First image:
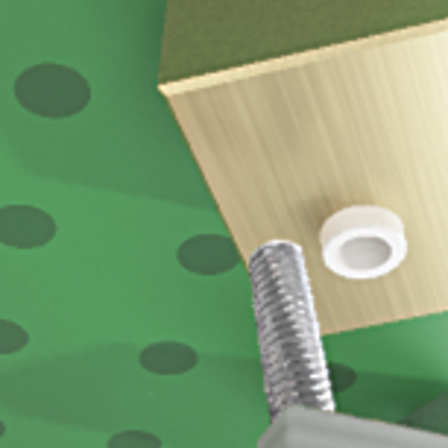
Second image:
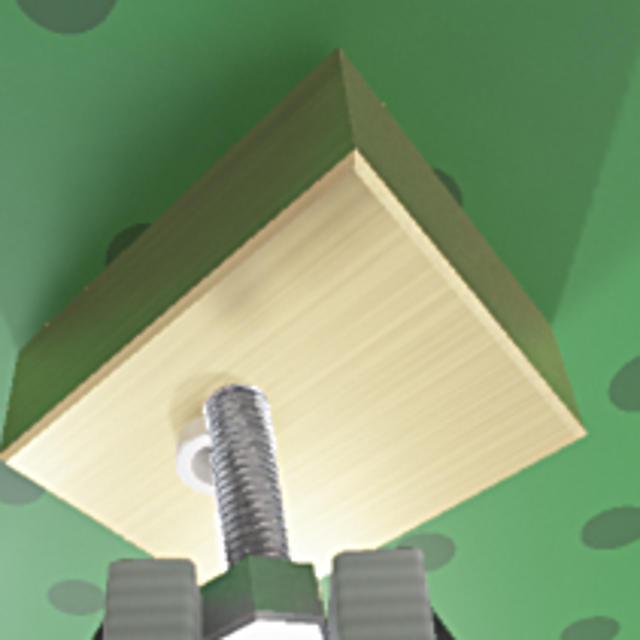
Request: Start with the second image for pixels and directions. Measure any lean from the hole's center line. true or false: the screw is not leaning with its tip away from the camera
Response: true
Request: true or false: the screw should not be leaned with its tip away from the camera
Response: false
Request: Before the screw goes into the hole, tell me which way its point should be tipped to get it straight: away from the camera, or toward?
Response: Away
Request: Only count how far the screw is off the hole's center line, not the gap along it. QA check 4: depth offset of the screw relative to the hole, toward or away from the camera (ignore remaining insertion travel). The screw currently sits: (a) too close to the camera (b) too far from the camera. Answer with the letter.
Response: a
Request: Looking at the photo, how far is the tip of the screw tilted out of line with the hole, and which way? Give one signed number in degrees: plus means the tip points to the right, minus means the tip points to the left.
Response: -5°
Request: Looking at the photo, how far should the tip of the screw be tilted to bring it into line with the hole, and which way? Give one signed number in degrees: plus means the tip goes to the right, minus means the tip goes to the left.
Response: 5°
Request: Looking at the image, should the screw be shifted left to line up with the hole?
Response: Yes
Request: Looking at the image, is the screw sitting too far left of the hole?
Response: No
